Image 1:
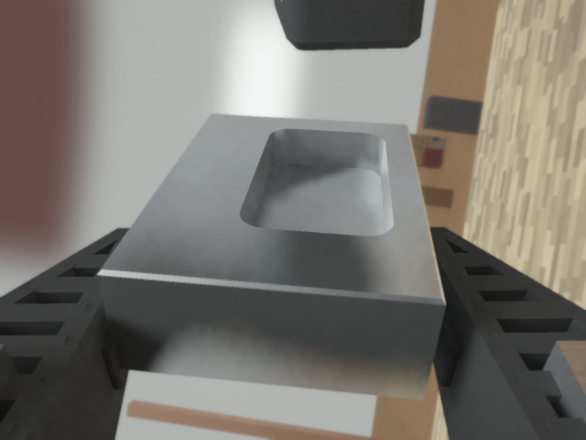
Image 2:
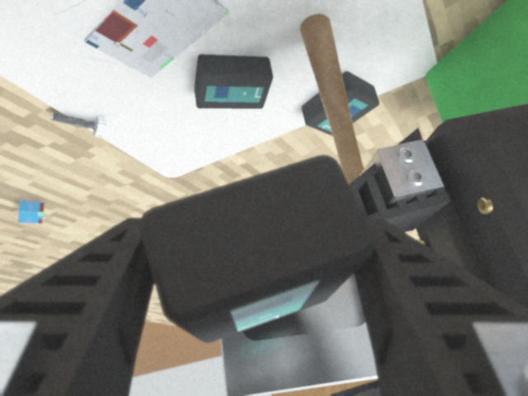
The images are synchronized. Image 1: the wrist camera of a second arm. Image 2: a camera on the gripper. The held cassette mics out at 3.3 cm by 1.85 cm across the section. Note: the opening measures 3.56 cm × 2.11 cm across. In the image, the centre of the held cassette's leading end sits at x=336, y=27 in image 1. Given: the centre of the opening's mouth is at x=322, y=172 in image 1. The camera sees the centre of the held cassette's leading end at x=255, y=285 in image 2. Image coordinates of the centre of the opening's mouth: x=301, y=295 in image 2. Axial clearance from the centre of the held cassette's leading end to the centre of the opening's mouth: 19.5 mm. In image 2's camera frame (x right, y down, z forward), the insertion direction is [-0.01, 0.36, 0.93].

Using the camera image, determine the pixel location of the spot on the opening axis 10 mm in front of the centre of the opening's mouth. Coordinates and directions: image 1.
x=325, y=111
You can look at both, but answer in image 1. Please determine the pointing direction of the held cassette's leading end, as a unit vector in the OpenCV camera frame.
[0.01, 0.85, 0.53]
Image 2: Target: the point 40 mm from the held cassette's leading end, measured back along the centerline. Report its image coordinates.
x=256, y=241
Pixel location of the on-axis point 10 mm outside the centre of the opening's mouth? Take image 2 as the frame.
x=305, y=288
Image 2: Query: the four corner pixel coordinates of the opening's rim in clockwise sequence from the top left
x=234, y=267, x=355, y=251, x=371, y=324, x=243, y=342
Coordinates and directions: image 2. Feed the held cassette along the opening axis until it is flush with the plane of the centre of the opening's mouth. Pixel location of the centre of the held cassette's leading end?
x=255, y=299
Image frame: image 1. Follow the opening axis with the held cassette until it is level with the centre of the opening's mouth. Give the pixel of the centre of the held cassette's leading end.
x=329, y=140
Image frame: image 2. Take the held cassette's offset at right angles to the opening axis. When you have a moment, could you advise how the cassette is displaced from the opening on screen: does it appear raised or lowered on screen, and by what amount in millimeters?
Lowered, 1.2 mm
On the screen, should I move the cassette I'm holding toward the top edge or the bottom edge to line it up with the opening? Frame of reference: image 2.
top
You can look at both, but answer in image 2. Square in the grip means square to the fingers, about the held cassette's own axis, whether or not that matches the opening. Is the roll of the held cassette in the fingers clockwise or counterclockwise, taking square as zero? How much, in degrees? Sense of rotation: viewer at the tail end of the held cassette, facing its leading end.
Counterclockwise, 19 degrees
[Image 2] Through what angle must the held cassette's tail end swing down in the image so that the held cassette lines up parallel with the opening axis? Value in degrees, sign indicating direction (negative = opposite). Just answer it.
-1
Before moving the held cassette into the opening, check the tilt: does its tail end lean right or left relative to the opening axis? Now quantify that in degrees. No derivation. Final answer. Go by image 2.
0 degrees
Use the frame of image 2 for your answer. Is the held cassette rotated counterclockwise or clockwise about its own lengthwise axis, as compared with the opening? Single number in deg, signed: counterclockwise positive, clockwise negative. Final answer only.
11
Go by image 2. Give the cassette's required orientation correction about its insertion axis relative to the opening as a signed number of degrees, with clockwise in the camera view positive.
11°
